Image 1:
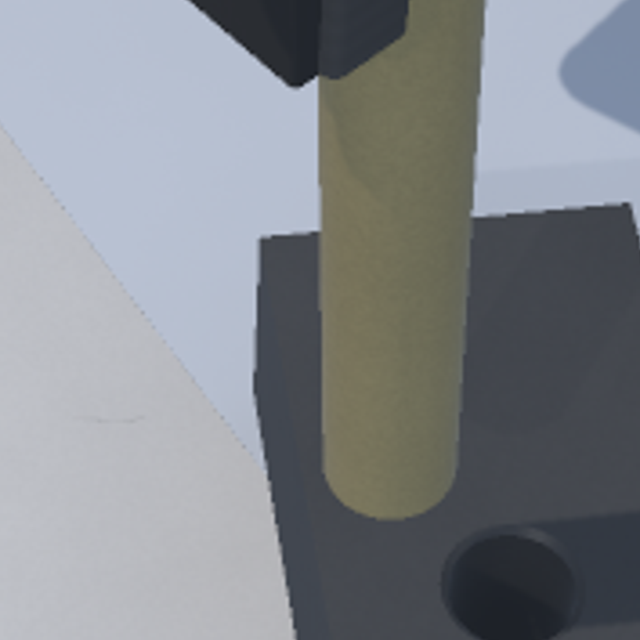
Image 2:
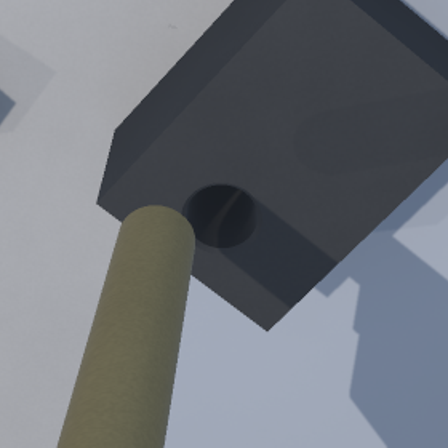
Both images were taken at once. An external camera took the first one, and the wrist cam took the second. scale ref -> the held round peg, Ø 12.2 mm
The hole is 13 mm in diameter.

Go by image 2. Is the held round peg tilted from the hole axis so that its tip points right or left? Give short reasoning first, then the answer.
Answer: Tip at (157, 237)
30 mm back along its center line: (132, 351)
If it were straight, that would be at (139, 359)
The difference has a component of 8.1 px left
At about 7.54 px/mm, that's 8.1 / 7.54 = 1.1 mm
Its rear end leans asin(1.1 / 30) = 2° that way, so its tip points right
So: right

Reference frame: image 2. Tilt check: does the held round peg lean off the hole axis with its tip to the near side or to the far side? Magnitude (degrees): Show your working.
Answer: Tip at (157, 237)
30 mm back along its center line: (132, 351)
If it were straight, that would be at (139, 359)
The difference has a component of 7.4 px to the near side
At about 6.34 px/mm, that's 7.4 / 6.34 = 1.2 mm
Its rear end leans asin(1.2 / 30) = 2° that way, so its tip points to the far side
So: far side, 2°

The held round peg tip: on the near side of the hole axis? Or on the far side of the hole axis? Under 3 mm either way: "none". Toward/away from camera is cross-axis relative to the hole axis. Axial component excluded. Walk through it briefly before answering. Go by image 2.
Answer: Image 2: tip at (157, 237), hole at (221, 219)
Image 1: tip at (389, 467), hole at (513, 587)
Let g be the gap along the axis, d the offset away from image 2's camera, and s the offset to the right in image 2
s ≈ -10.4 mm
In image 2 it looks 3.4 mm out along the axis: 0.51 g + 0.86 d + 0.04 s = 3.4
In image 1 it looks 8.4 mm out along the axis: 0.51 g - 0.48 d + 0.72 s = 8.4
Solving: g = 22.7 mm, d = -9.0 mm
So: near side
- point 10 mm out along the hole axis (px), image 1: (524, 535)
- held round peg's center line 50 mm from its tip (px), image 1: (398, 112)
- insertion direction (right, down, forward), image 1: [-0.08, 0.50, 0.86]
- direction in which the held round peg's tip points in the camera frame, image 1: [-0.02, 0.51, 0.86]
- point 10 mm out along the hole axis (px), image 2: (220, 249)
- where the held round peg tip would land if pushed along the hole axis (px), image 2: (167, 168)
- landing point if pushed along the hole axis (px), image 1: (374, 590)

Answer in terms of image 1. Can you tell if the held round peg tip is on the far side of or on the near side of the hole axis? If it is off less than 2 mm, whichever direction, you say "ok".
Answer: near side

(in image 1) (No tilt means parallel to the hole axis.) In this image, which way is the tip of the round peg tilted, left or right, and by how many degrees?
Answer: Right, 3 degrees
